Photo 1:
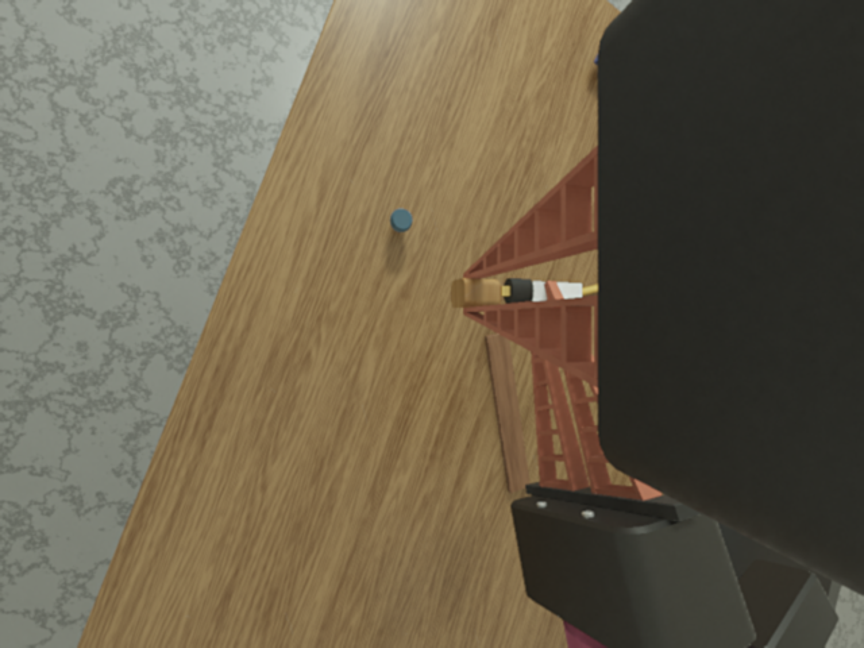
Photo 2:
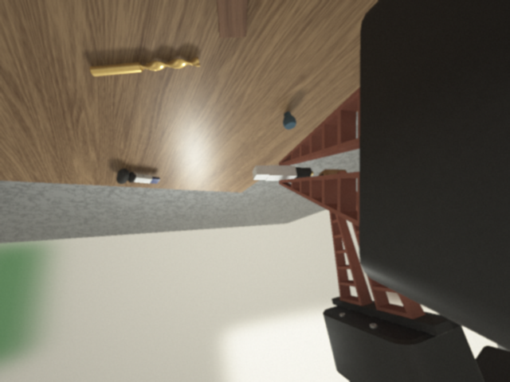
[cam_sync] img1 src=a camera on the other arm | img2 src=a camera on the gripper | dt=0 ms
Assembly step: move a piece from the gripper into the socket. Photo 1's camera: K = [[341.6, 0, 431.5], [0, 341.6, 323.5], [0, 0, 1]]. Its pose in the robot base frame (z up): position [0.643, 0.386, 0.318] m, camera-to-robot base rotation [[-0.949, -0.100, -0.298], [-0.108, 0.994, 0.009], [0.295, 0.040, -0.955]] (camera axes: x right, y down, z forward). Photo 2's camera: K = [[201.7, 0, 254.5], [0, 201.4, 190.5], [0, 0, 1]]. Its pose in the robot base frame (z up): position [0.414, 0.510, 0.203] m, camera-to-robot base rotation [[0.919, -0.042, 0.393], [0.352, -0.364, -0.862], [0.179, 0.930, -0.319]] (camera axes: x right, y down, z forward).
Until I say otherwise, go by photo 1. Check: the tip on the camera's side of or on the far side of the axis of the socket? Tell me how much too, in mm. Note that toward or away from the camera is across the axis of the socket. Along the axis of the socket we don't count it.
4 mm to the far side

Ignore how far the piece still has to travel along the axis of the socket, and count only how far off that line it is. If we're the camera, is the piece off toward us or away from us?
away from us

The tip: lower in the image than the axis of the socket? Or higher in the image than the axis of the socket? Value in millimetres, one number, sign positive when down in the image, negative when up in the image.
-2

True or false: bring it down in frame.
True

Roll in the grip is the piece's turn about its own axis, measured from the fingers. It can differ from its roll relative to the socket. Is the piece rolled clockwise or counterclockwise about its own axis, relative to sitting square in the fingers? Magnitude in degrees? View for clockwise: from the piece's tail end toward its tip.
Can't tell exactly from this view: somewhere between 2° counterclockwise and 45° counterclockwise. I'd look again from closer, or from another side.

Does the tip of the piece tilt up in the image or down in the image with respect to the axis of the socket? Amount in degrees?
0°

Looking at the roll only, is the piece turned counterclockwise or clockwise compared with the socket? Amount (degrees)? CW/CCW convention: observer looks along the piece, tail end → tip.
Unclear from this view: somewhere between 31° clockwise and 13° counterclockwise. I'd look again from closer, or from another side.

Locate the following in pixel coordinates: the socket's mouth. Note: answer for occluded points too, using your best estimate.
[492, 294]

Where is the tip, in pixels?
[501, 291]

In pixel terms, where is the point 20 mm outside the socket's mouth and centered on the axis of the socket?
[520, 294]

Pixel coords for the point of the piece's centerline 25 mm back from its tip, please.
[535, 292]

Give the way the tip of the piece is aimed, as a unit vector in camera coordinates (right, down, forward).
[-0.93, 0.01, -0.37]

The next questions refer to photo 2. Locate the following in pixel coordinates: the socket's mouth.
[321, 176]

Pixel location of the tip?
[311, 173]

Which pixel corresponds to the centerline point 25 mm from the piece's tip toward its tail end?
[288, 173]

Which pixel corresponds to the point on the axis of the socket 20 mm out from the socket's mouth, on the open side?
[303, 176]

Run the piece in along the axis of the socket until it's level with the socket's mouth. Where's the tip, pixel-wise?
[319, 173]

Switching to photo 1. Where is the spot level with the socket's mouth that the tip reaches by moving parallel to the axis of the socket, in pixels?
[488, 290]
